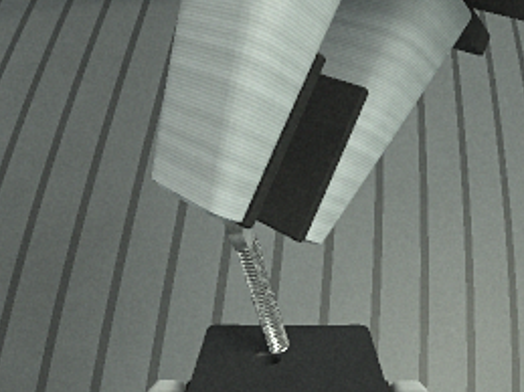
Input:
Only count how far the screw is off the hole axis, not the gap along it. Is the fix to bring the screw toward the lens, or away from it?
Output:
Toward the lens, 3.4 mm.
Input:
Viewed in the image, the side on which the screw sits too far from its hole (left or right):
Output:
Right
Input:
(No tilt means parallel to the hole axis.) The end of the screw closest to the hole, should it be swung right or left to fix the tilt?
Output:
It should be swung left.
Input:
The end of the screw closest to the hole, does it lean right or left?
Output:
It leans right.
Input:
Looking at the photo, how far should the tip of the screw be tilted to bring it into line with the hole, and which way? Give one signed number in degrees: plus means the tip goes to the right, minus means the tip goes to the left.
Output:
-13°
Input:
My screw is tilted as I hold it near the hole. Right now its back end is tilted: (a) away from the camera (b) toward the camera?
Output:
b
